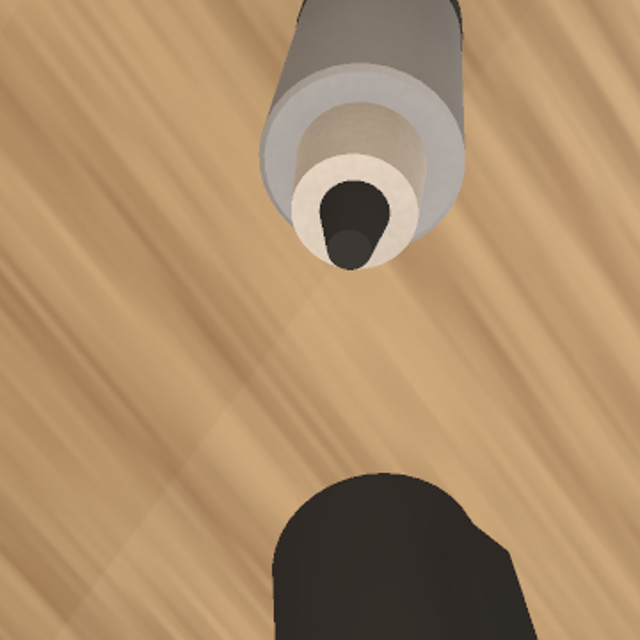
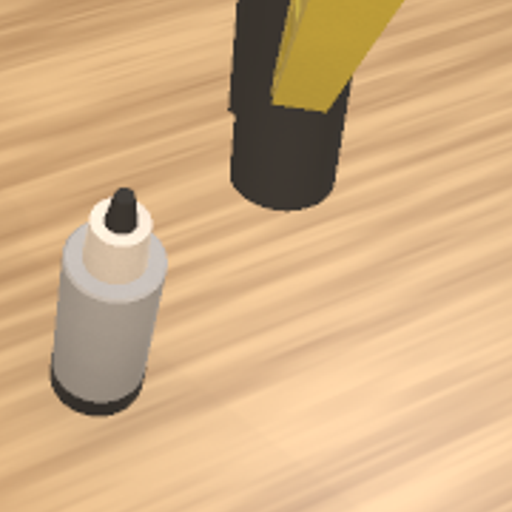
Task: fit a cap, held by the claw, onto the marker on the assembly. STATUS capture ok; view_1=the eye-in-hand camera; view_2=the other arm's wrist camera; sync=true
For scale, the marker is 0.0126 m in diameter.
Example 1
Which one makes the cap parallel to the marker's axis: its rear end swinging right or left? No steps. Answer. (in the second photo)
Right

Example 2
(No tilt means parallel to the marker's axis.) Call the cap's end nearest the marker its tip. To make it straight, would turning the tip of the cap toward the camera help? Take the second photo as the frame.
No

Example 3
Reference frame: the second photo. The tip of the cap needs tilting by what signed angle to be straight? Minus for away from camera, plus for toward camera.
-7°

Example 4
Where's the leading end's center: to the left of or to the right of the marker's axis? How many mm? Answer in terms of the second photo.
Right, 26 mm

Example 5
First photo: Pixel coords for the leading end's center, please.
(376, 564)

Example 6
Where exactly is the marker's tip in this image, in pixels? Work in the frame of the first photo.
(349, 250)

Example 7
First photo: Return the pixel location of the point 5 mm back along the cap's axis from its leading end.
(382, 598)

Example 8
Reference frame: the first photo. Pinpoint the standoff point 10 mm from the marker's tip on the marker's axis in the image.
(341, 308)

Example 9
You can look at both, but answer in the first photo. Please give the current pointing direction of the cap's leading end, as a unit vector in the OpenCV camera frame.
[-0.12, -0.29, 0.95]

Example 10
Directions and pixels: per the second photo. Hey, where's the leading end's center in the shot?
(281, 176)

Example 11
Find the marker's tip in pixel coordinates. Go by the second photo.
(124, 195)

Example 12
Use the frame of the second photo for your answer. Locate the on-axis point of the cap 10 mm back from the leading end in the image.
(287, 131)

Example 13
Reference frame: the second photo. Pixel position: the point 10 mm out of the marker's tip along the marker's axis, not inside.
(130, 158)

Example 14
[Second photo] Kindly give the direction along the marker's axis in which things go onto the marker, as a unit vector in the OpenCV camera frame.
[-0.09, 0.61, 0.79]

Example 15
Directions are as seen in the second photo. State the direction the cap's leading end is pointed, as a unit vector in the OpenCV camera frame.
[0.00, 0.72, 0.69]

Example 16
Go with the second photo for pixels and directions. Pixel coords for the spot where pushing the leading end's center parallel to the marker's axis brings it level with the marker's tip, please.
(272, 205)

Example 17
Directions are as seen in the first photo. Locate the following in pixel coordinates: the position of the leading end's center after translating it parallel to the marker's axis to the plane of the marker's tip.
(380, 506)
